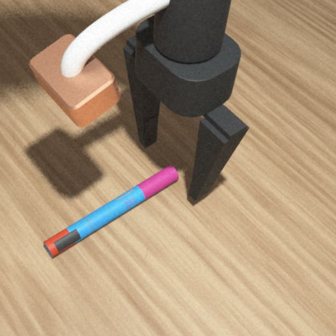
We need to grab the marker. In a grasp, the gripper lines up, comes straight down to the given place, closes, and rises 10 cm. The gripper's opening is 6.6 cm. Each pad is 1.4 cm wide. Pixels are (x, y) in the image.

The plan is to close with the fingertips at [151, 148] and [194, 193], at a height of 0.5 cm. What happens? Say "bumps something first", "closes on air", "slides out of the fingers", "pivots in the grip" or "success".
success
